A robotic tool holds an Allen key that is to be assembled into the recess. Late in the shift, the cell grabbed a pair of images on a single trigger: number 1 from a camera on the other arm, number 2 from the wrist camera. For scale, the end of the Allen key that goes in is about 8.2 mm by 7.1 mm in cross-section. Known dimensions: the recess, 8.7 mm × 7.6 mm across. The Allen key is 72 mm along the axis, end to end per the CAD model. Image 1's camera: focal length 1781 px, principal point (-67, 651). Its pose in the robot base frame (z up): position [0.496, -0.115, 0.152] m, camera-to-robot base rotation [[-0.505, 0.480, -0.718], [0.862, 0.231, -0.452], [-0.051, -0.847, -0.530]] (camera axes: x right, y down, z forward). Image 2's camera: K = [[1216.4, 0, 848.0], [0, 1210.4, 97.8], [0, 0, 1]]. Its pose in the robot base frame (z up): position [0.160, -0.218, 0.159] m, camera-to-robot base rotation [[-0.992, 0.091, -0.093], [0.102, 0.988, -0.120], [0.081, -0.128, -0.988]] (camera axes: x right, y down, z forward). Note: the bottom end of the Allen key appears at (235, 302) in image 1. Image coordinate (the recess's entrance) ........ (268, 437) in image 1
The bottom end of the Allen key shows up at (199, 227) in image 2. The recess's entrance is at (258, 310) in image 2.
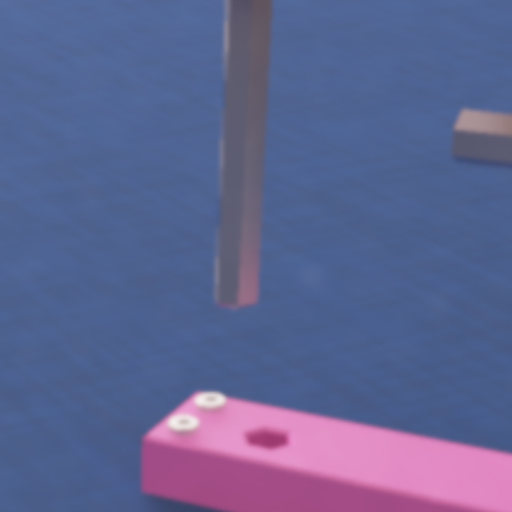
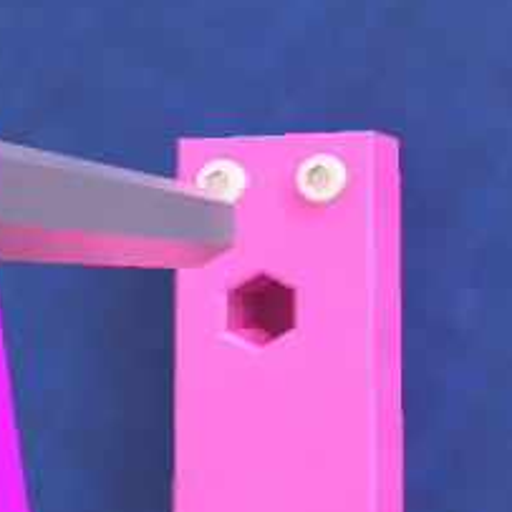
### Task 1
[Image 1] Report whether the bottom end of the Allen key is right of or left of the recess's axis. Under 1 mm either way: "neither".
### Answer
Left

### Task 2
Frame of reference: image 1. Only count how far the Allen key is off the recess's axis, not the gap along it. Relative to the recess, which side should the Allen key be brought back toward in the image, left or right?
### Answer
Right

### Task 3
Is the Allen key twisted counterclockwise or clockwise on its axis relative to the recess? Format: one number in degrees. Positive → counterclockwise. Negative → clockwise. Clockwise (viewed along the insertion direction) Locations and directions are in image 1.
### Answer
0

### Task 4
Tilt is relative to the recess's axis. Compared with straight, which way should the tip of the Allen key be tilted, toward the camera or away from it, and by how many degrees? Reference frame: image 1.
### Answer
Away from the camera, 4°

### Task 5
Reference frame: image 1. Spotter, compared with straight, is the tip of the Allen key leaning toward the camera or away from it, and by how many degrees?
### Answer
Toward the camera, 4°

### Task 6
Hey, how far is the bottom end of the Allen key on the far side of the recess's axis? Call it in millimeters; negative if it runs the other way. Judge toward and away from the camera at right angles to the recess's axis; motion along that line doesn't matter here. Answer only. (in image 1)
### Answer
6.6

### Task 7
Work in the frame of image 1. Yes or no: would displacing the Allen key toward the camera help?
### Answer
Yes
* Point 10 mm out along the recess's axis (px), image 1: (271, 386)
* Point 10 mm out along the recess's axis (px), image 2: (221, 315)
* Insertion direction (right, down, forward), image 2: [-0.08, 0.13, 0.99]
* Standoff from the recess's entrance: 23.2 mm
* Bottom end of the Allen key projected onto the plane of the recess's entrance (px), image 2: (287, 231)
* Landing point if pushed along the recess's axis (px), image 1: (230, 421)

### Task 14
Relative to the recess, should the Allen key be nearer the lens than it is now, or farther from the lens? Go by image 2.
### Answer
Farther

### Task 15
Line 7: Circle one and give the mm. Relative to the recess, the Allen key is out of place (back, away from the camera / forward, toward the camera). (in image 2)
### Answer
Forward, toward the camera, 3.1 mm
